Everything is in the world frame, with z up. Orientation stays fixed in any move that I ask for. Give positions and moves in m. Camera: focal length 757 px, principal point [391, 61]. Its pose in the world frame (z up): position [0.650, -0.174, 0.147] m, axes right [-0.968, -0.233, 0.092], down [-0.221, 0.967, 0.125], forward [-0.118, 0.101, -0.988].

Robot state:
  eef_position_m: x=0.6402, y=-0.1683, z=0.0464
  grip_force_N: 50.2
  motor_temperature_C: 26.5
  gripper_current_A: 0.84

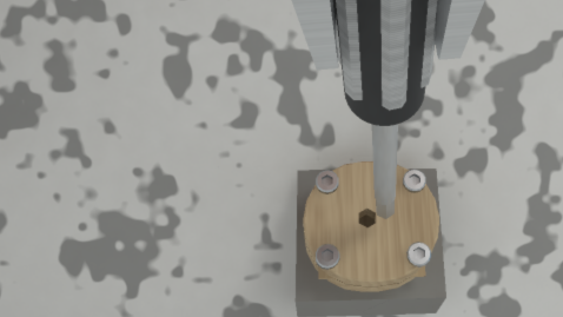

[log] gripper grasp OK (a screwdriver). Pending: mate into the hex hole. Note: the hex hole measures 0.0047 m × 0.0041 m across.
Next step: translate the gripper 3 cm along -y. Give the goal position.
x=0.6402, y=-0.1983, z=0.0464
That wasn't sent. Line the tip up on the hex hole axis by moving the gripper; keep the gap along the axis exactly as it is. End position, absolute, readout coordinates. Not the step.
x=0.6438, y=-0.1679, z=0.0461
